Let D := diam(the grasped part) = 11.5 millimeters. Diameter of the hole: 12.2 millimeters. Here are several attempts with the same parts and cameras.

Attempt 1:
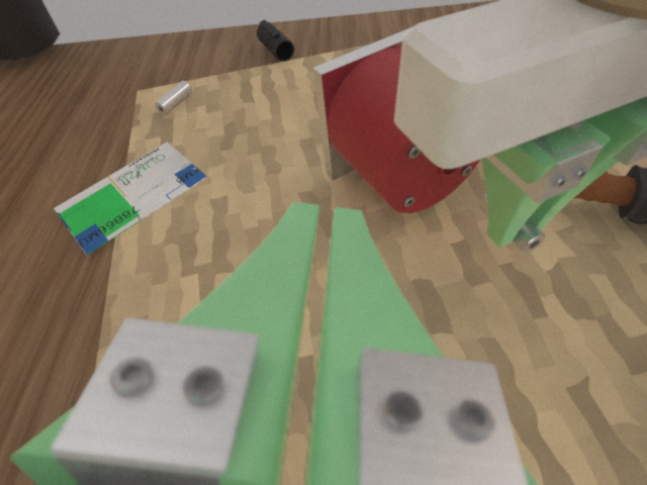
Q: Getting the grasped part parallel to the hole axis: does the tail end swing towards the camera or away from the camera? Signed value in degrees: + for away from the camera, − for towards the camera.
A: 4.0
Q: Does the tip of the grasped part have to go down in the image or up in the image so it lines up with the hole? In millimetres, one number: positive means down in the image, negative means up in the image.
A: -1.9
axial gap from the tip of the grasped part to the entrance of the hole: 25.4 mm

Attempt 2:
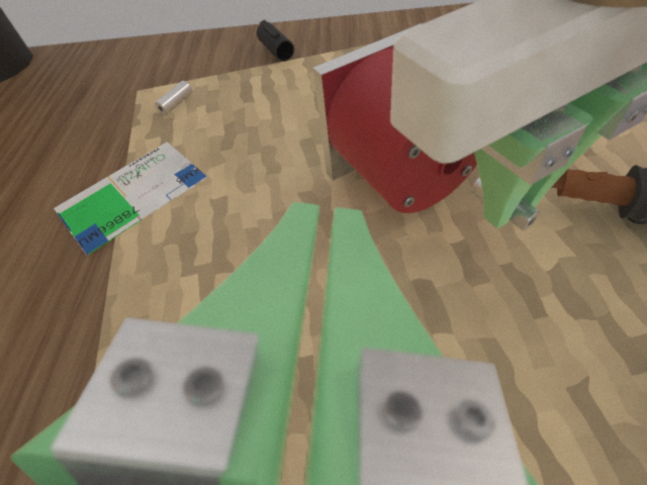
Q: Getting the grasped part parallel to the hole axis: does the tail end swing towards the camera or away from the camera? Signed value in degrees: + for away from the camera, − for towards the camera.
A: -4.7
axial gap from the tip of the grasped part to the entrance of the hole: 15.4 mm

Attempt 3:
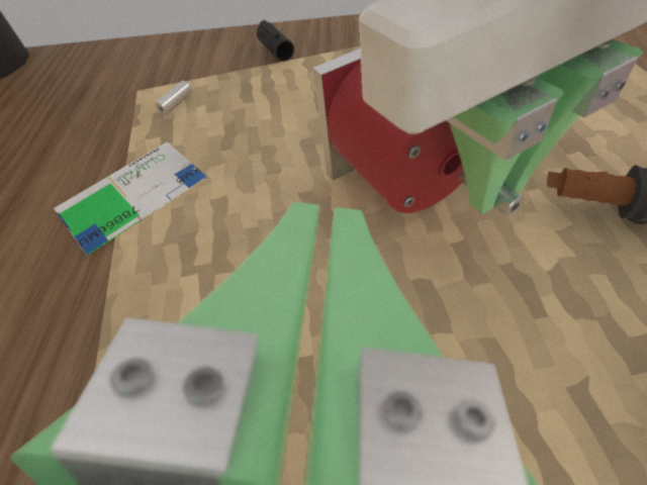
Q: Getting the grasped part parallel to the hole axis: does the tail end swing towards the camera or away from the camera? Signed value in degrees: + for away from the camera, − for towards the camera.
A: -1.3
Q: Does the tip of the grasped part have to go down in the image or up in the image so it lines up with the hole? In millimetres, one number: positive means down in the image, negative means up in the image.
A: 1.9
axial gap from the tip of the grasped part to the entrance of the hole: 6.8 mm

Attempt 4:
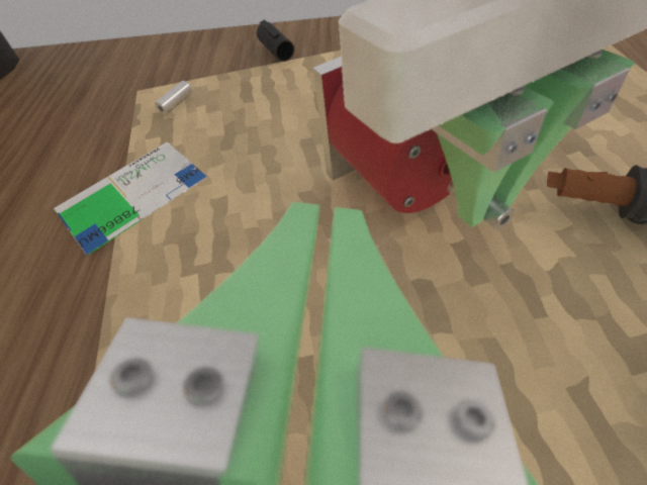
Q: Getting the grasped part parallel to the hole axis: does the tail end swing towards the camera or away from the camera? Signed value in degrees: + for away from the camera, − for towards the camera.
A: 2.5
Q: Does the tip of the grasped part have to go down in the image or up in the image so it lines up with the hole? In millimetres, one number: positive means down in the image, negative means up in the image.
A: -5.4
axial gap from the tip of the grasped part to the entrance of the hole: 10.6 mm

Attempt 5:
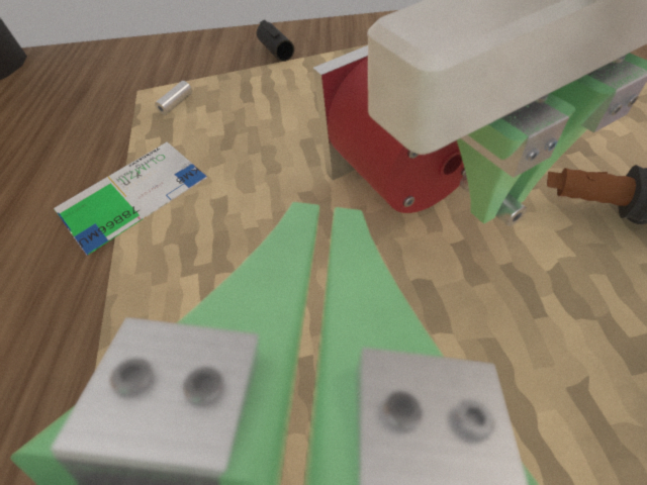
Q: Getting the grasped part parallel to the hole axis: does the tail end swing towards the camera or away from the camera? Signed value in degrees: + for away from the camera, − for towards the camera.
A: 0.0
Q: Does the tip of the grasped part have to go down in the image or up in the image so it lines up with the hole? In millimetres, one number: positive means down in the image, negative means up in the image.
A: 0.0
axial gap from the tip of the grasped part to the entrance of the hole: 11.5 mm

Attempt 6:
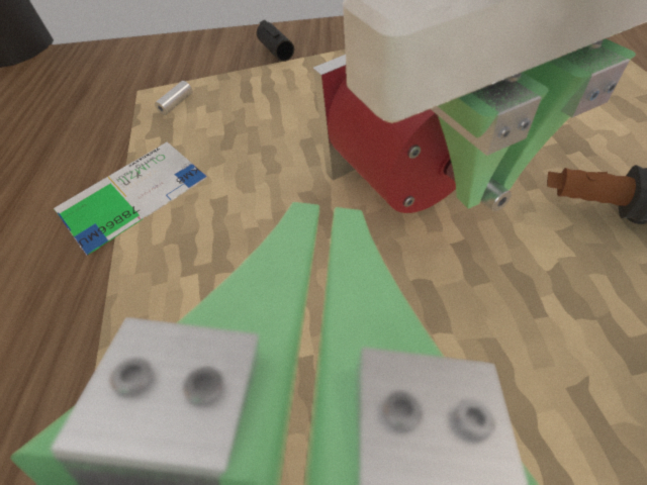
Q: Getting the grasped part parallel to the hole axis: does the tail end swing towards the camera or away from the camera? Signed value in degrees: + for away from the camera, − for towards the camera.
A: 2.8
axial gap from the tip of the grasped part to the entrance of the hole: 2.2 mm

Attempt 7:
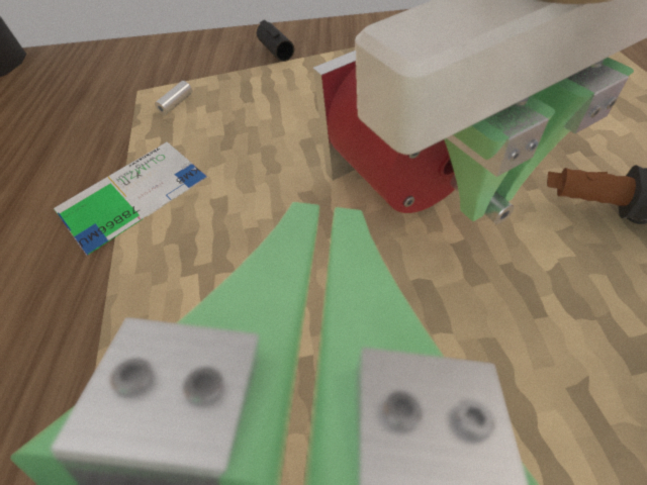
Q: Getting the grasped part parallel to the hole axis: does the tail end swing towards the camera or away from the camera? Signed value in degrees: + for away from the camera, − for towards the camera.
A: 0.0
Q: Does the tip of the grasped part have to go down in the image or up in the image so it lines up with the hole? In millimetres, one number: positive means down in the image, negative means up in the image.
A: -2.7
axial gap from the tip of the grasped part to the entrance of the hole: 5.7 mm

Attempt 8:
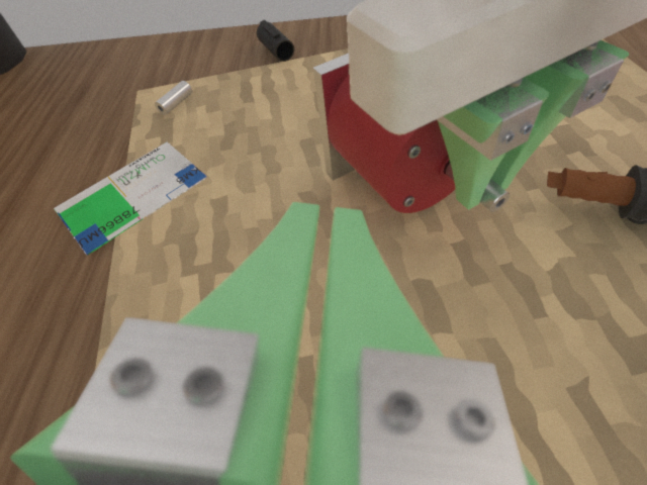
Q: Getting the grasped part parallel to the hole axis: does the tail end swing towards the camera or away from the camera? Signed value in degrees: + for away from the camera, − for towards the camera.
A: 0.0
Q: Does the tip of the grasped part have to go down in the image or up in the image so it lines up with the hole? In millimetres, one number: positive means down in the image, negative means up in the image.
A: 0.1
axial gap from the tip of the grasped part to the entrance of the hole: 1.2 mm
